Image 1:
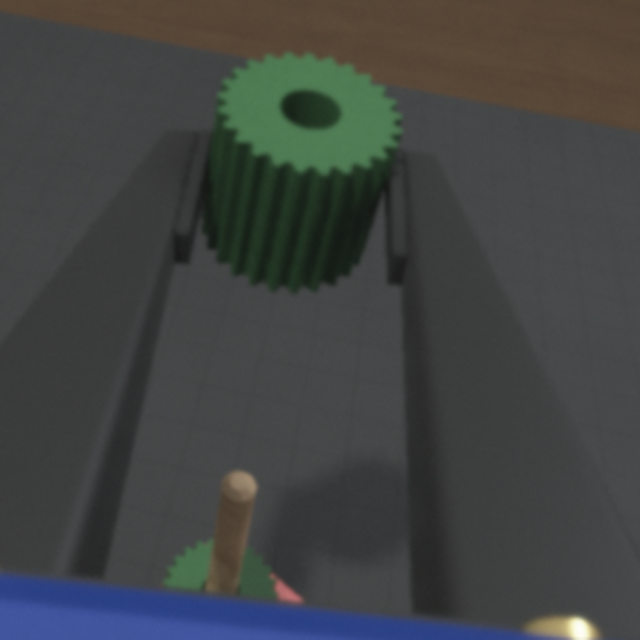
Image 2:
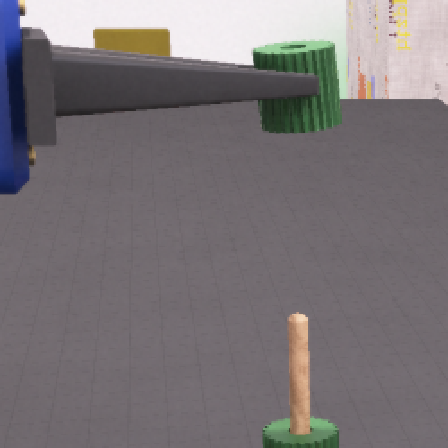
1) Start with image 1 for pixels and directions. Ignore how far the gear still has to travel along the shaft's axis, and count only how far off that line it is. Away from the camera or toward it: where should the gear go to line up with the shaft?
Toward it
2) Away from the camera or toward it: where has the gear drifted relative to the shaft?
Away from it
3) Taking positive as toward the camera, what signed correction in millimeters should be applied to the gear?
+3 mm
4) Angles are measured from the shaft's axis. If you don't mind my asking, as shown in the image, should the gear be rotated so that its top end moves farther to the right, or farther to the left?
Its top end should move 2° farther to the left.
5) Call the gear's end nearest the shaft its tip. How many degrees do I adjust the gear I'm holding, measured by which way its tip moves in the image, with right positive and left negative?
2°
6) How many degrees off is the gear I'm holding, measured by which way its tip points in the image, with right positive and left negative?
-2°
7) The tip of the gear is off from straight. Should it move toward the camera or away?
toward
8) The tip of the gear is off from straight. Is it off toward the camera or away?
away
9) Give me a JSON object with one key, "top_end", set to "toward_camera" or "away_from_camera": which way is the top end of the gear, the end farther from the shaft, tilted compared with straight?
{"top_end": "toward_camera"}
